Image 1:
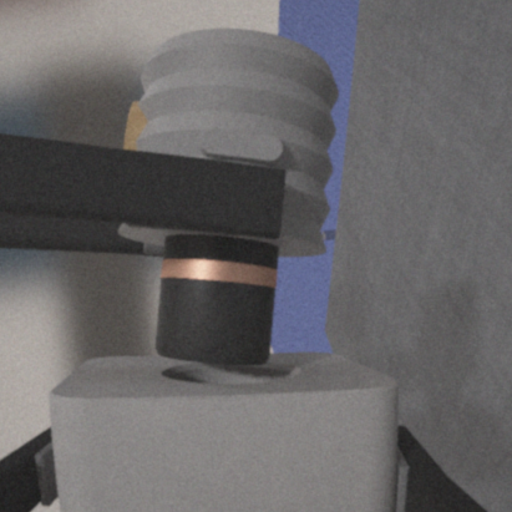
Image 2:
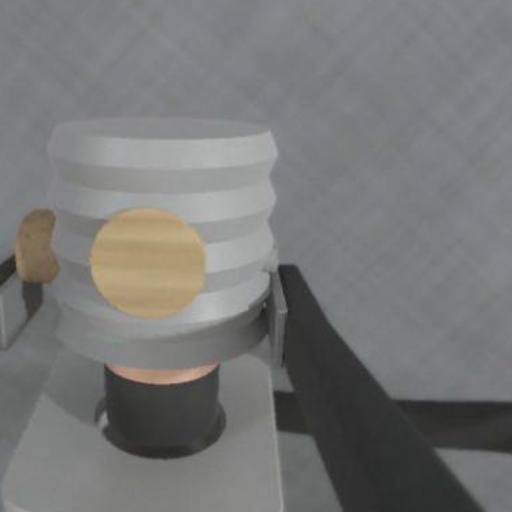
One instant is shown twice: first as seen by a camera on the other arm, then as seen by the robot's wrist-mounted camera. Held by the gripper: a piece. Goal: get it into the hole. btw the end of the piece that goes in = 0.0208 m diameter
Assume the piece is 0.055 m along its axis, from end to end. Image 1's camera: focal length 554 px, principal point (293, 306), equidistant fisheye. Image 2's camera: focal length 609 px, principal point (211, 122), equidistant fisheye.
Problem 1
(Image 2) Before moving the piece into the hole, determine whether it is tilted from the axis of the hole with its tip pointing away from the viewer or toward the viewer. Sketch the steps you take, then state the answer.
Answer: If it were straight, the piece would be seen about 51° from end-on
It's seen about 57° from end-on
Its rear end leans 57 - 51 = 6° away from the viewer, so its tip points toward the viewer
So: toward
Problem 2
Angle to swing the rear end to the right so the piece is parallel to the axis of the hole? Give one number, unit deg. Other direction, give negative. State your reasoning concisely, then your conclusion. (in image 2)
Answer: Tip at (162, 417)
50 mm back along its center line: (162, 155)
If it were straight, that would be at (170, 162)
The difference has a component of 9.1 px to the left
At about 6.22 px/mm, that's 9.1 / 6.22 = 1.5 mm
Its rear end leans asin(1.5 / 50) = 2° that way, so its tip points to the right
So: 2
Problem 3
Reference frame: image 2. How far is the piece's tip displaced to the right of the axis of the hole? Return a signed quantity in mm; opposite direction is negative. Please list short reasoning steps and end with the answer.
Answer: Tip at (162, 417), hole at (160, 416)
Gap along the axis ≈ 2.6 mm
Pushed straight in, it lands at (161, 427)
Its miss has a component of 1.8 px to the right
Scale that way ≈ 5.21 px/mm
Offset = 1.8 / 5.21 = 0.3 mm
So: 0.3
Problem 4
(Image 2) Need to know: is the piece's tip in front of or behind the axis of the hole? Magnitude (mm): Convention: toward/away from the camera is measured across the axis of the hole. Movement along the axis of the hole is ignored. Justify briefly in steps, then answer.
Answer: Image 2: tip at (162, 417), hole at (160, 416)
Image 1: tip at (212, 358), hole at (231, 371)
Let g be the gap along the axis, d the offset away from image 2's camera, and s the offset to the right in image 2
s ≈ 0.4 mm
In image 2 it looks -0.3 mm out along the axis: 0.78 g + 0.63 d = -0.3
In image 1 it looks -3.5 mm across the axis (right is positive): 0.98 d + 0.18 s = -3.5
Solving: g = 2.6 mm, d = -3.6 mm
So: in front, 3.6 mm
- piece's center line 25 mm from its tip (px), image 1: (224, 221)
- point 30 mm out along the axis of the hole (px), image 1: (230, 206)
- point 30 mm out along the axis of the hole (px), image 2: (164, 282)
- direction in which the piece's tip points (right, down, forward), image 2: [-0.02, 1.00, 0.09]
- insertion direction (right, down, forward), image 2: [-0.06, 0.98, 0.20]
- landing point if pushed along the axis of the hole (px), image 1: (212, 372)
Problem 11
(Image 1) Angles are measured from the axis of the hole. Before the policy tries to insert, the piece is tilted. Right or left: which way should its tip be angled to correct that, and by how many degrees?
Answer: Right, 6 degrees
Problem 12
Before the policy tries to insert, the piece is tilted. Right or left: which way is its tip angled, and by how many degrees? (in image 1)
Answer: Left, 6 degrees
